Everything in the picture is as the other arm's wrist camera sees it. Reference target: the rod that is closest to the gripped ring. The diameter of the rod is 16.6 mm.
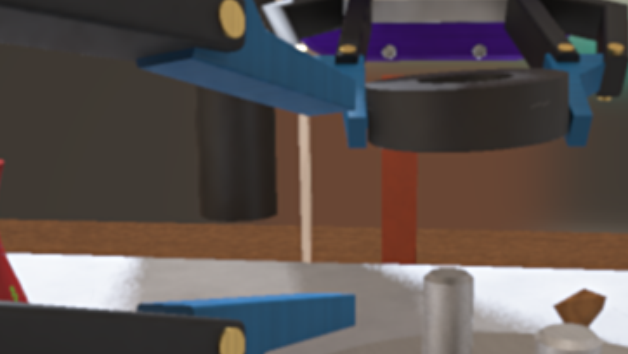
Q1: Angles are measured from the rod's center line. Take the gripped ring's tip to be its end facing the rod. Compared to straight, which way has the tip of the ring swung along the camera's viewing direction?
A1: Away from the camera
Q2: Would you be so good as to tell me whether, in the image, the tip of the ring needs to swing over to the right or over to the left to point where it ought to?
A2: It needs to swing 3° over to the left.
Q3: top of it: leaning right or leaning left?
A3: left
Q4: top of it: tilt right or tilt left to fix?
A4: right
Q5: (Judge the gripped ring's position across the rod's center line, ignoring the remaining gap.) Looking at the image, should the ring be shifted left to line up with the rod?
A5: Yes
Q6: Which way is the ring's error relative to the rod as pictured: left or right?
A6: Right
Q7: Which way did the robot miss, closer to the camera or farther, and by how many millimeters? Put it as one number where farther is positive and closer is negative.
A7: -20.0 mm
